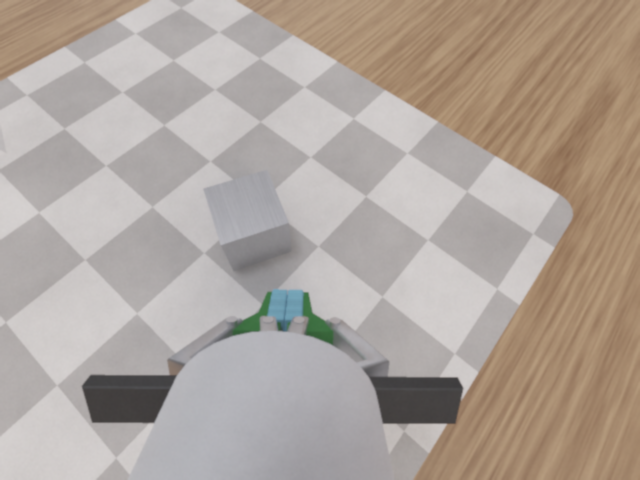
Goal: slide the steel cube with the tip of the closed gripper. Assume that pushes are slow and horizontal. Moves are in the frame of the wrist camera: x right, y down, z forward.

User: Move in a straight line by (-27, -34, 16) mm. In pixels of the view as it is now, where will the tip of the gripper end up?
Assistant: (241, 233)

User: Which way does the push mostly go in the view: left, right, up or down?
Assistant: up

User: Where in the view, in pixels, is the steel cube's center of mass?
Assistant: (249, 221)

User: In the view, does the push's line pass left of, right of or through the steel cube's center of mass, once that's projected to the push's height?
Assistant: Left of it

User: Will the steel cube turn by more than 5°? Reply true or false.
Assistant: true
